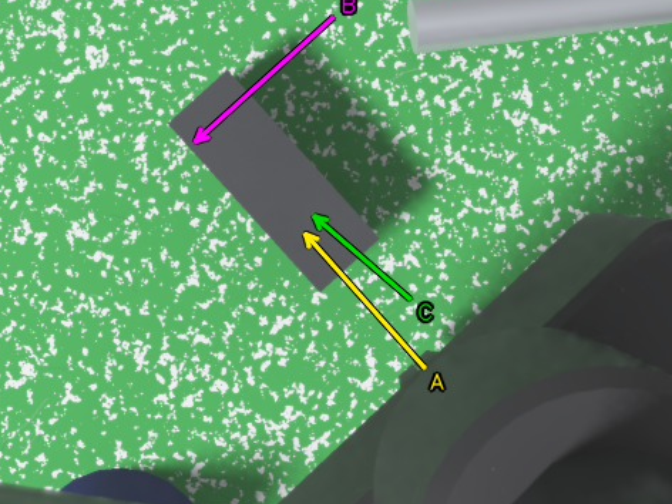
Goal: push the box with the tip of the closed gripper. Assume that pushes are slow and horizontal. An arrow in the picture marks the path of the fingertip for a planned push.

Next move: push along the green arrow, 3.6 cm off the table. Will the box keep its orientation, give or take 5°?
Yes.
